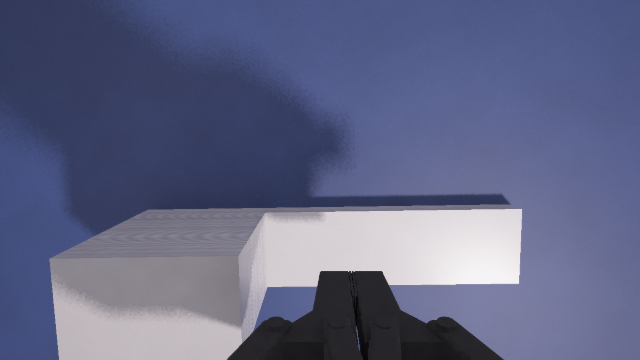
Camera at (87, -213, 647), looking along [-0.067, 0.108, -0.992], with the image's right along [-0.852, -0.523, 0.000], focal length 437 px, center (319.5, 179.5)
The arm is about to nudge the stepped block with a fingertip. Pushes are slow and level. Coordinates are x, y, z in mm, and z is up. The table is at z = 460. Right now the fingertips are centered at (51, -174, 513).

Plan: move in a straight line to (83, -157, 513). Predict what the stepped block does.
It slides along with almost no turn.

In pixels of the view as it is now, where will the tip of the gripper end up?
(236, 280)

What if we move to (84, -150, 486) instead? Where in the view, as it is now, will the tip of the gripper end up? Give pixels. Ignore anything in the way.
(238, 269)

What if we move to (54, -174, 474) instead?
(339, 248)

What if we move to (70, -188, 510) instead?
(323, 221)
